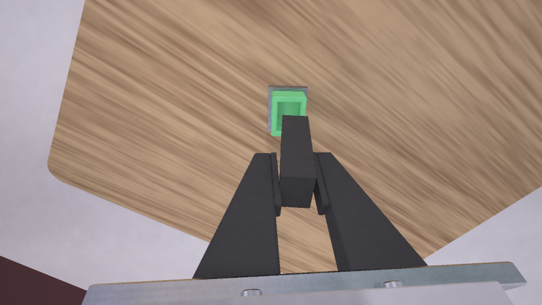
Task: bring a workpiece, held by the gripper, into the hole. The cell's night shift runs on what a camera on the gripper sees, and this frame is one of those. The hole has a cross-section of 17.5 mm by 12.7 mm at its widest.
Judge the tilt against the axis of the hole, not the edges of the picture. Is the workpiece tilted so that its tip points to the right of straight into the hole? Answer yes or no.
yes
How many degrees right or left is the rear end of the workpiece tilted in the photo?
6° left.
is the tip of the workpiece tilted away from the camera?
no
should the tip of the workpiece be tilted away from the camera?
yes
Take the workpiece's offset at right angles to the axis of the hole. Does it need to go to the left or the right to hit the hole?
left
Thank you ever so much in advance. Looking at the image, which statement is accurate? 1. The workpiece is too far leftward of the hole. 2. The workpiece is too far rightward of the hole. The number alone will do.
2
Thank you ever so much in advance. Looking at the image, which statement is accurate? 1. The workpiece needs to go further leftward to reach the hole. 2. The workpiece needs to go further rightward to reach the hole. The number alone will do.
1
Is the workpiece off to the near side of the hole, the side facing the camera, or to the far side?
near
